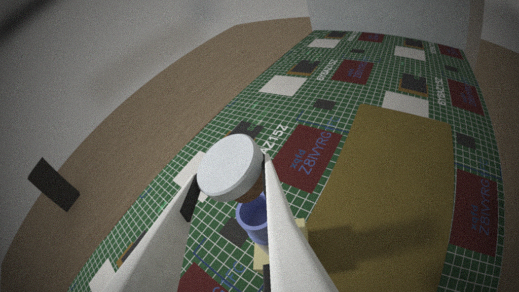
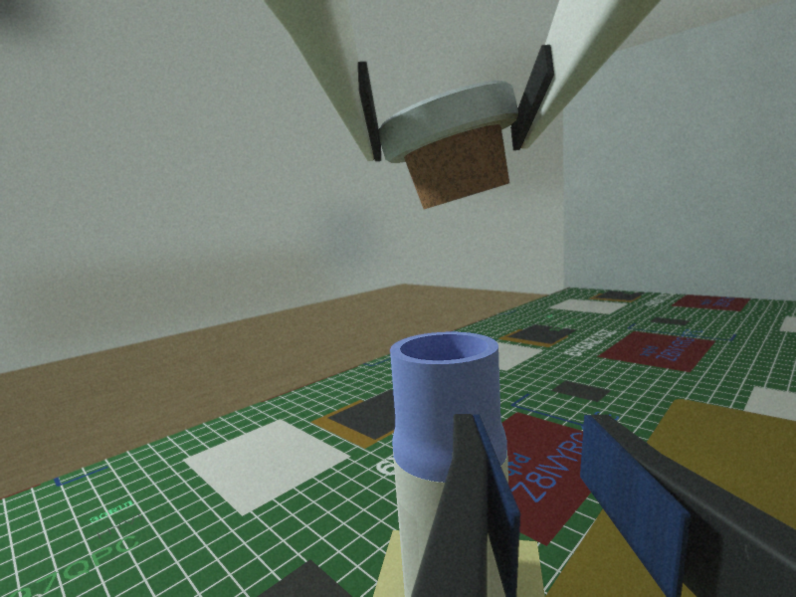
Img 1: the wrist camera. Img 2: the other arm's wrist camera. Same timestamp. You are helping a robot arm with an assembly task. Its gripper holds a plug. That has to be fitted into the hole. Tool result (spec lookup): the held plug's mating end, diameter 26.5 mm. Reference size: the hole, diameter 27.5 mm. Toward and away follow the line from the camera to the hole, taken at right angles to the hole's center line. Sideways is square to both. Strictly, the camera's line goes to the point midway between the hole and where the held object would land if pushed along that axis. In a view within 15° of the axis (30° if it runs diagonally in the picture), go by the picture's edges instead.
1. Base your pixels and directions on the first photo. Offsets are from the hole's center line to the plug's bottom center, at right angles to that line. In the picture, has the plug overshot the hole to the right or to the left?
It has overshot to the right.
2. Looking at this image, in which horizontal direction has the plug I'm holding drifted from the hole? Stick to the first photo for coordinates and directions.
To the right.
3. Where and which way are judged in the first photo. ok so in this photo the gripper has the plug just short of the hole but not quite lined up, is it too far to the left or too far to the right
too far to the right
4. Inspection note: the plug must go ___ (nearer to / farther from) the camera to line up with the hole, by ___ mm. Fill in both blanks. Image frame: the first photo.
Farther from, 10.0 mm
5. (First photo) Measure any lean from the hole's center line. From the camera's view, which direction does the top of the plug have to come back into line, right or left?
Right
